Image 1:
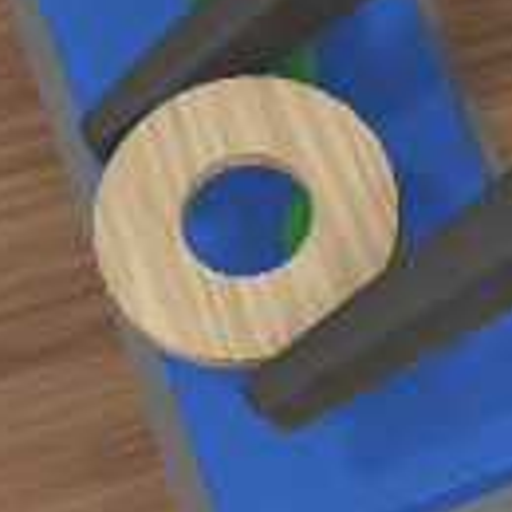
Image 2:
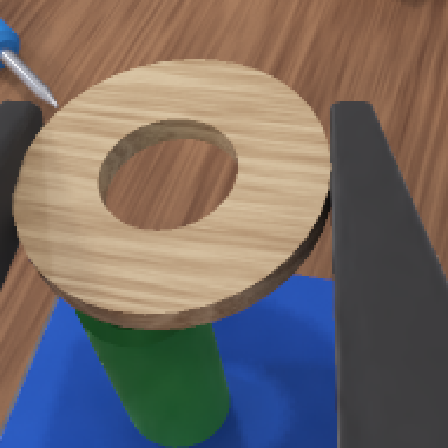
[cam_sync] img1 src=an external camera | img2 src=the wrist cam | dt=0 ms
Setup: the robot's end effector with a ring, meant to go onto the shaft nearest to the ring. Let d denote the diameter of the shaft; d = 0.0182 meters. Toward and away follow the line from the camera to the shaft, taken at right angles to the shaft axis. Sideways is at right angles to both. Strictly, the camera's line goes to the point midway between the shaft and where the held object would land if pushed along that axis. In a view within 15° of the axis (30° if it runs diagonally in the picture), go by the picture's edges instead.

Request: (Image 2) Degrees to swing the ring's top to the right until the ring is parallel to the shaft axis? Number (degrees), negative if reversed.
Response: 4
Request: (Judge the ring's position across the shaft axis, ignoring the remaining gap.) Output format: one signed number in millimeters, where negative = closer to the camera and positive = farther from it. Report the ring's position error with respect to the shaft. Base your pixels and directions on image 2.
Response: 10.2
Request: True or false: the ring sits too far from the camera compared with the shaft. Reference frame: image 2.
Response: True
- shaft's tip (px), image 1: (341, 221)
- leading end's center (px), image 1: (248, 225)
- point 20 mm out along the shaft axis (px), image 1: (329, 160)
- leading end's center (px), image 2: (174, 191)
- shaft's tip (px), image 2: (134, 283)
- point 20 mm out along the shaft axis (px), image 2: (104, 196)
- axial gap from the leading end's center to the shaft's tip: 4.5 mm
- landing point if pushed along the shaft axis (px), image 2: (178, 210)
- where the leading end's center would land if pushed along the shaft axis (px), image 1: (252, 238)
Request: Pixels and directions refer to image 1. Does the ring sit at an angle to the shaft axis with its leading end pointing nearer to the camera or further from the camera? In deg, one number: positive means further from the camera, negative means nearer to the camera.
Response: 4
